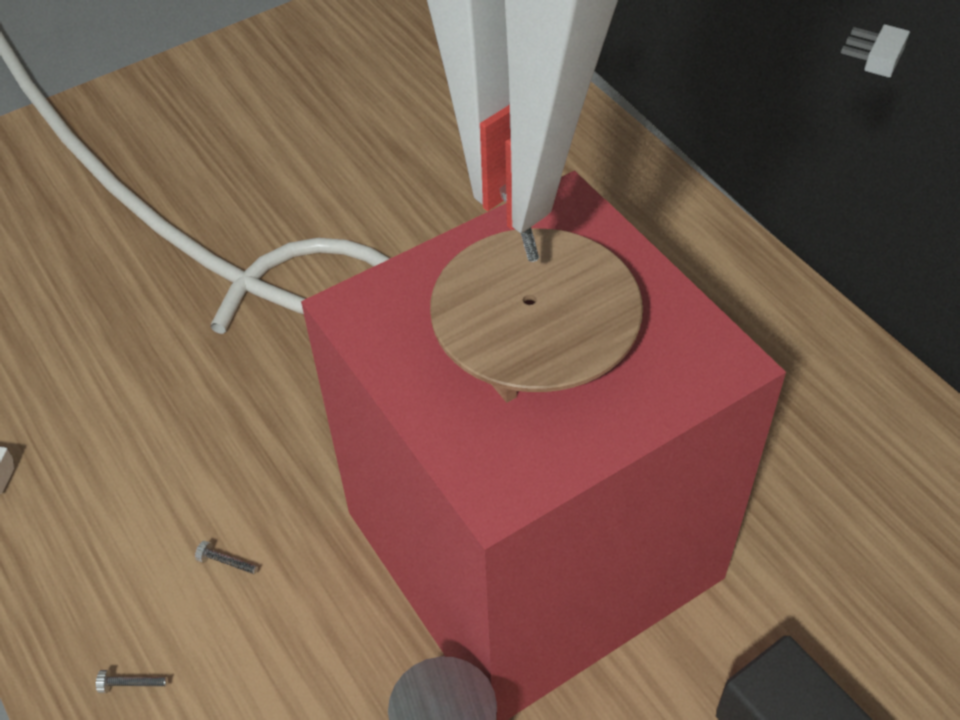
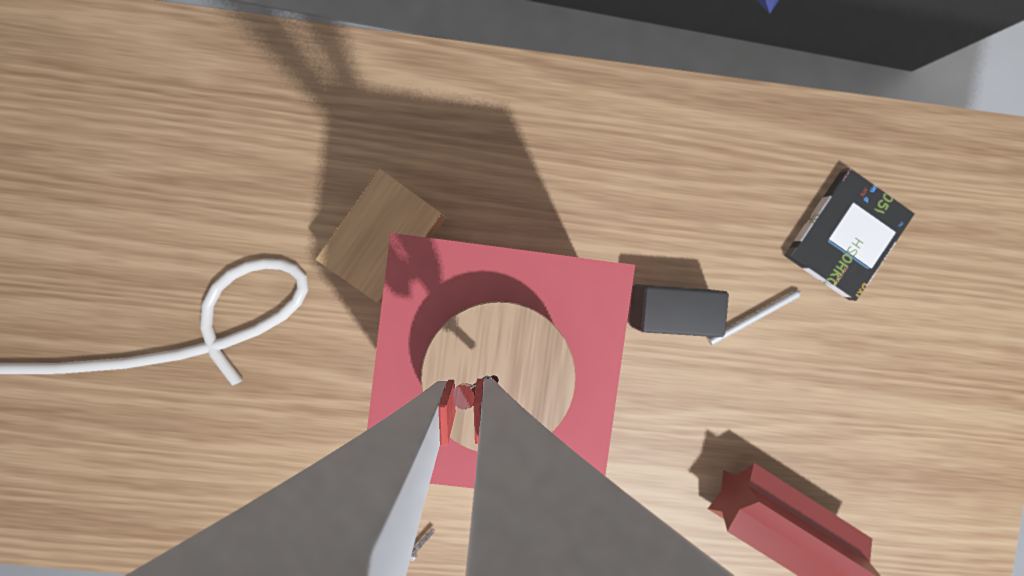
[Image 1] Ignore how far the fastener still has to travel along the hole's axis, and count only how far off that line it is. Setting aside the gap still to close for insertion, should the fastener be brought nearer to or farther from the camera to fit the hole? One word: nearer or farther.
nearer
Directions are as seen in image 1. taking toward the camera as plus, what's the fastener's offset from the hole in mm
-3.3 mm
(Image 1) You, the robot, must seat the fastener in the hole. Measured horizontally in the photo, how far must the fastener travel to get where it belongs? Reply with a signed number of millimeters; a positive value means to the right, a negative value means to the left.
-0.9 mm
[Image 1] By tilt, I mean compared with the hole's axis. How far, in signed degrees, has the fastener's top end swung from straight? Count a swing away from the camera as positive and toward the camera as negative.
+14°
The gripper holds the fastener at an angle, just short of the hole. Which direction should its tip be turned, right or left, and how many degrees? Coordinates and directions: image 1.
Left, 13 degrees
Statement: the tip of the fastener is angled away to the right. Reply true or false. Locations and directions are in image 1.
true
